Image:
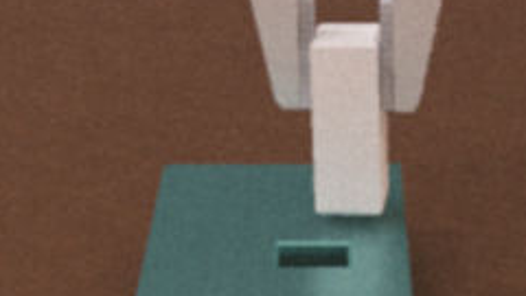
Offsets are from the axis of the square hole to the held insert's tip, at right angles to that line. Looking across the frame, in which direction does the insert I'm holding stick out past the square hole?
To the right.
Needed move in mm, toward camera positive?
20.7 mm
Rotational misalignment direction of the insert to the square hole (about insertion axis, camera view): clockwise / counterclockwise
clockwise
